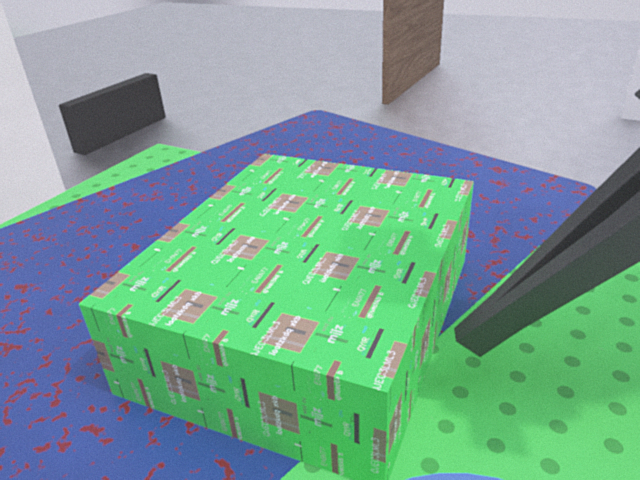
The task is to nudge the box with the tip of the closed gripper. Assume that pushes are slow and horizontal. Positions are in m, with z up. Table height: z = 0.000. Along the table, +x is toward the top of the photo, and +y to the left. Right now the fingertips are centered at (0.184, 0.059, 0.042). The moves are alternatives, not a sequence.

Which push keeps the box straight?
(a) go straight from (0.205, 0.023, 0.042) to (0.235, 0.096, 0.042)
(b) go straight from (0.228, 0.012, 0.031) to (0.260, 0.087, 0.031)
(a)
